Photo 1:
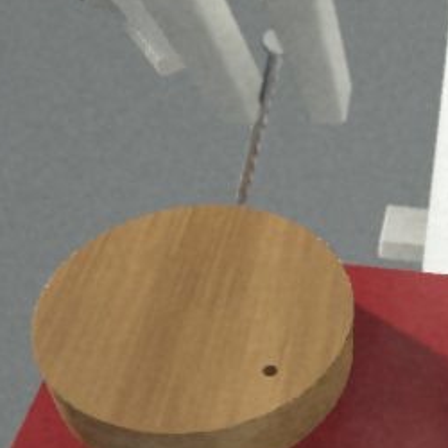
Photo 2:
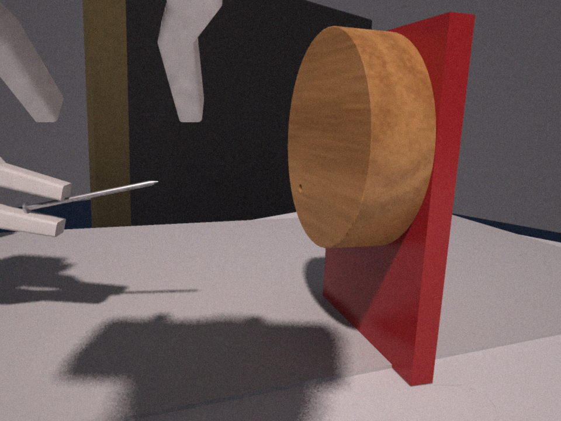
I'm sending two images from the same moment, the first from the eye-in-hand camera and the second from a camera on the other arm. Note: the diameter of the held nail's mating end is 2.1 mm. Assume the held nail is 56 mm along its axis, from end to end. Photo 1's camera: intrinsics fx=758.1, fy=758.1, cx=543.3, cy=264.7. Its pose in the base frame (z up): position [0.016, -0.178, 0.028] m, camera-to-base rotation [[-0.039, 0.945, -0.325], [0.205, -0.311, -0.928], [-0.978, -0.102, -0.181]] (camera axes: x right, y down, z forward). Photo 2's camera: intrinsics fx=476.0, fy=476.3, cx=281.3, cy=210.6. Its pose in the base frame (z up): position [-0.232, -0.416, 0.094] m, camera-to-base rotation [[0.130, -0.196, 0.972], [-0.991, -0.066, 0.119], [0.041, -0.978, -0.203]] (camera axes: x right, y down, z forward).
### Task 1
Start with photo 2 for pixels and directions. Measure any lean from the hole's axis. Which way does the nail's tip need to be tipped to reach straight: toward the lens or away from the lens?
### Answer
Away from the lens, by 18.0°.
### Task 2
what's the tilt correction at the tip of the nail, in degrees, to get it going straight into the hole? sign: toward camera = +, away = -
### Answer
-18.0°
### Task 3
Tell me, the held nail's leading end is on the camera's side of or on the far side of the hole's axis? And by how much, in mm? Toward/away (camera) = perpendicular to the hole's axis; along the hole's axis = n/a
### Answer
1 mm to the camera's side
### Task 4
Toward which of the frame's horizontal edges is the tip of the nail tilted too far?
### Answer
Toward the top edge
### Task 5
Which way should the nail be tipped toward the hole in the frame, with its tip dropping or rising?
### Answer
dropping
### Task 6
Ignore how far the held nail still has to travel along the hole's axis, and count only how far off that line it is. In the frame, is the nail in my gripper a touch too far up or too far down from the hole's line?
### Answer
up
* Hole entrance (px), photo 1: [270, 370]
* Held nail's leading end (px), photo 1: [239, 205]
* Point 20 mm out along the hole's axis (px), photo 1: [265, 326]
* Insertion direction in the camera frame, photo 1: [-0.20, 0.67, 0.71]
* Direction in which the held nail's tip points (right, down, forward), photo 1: [-0.43, 0.41, 0.80]
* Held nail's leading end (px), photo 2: [158, 181]
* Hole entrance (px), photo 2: [300, 188]
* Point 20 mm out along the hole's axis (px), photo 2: [257, 188]
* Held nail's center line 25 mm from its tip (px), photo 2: [98, 193]
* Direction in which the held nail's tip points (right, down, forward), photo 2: [0.98, -0.20, -0.02]
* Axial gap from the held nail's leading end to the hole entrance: 62 mm
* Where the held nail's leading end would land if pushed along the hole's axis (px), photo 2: [301, 181]
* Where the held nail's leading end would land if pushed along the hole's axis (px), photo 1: [257, 368]
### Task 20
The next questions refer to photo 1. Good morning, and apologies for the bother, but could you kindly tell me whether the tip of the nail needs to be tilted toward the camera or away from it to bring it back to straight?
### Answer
Toward
